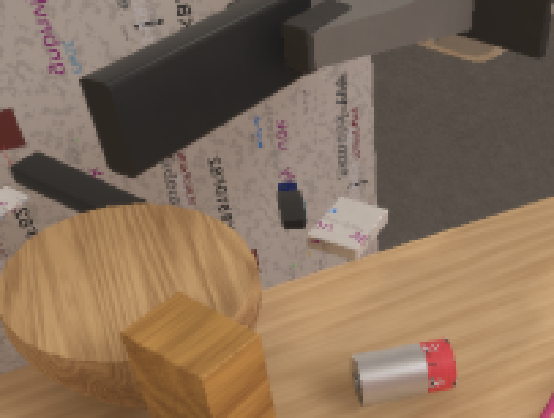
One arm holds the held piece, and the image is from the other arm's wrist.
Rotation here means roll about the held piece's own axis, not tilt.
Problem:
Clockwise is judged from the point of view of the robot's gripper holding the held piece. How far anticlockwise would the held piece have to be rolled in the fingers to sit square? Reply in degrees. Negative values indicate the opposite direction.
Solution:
4.6
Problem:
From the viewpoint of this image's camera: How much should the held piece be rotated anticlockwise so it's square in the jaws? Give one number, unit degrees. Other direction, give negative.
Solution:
-4.6
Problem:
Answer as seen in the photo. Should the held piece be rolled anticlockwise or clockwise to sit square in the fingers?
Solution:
Clockwise
